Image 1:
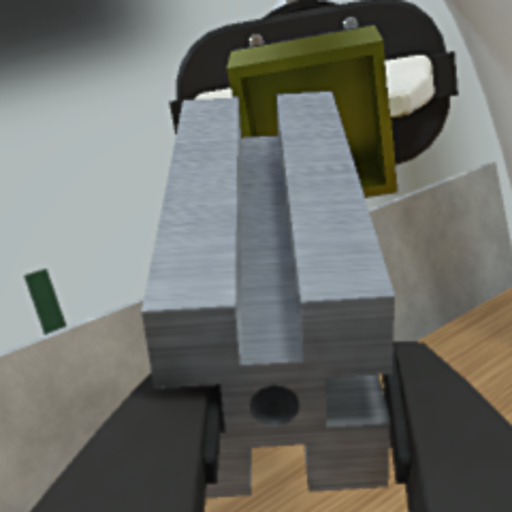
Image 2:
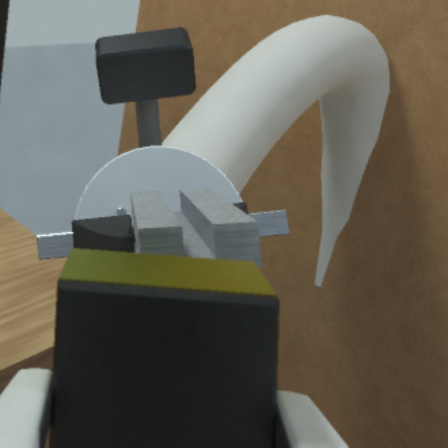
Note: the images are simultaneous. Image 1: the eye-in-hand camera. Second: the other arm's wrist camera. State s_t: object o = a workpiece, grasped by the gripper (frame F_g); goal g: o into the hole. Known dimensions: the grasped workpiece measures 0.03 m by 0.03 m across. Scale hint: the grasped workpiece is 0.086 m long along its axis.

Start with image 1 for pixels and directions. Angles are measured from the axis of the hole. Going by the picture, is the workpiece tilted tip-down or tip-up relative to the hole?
tip-up
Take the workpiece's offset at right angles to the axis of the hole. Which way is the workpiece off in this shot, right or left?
It's off to the left.
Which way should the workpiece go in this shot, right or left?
It should go right.
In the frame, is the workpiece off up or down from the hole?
up
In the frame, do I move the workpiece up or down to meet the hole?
down
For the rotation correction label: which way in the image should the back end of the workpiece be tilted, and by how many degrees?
Left, 2°
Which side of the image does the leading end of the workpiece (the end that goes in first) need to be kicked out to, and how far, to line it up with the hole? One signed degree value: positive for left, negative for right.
-2°
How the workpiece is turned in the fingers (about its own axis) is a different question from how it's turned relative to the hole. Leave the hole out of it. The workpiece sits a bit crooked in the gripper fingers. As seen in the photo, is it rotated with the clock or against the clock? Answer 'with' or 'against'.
against
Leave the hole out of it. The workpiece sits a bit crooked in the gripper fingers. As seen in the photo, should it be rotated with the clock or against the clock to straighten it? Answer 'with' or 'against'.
with
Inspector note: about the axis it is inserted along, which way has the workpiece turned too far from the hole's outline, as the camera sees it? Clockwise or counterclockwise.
clockwise
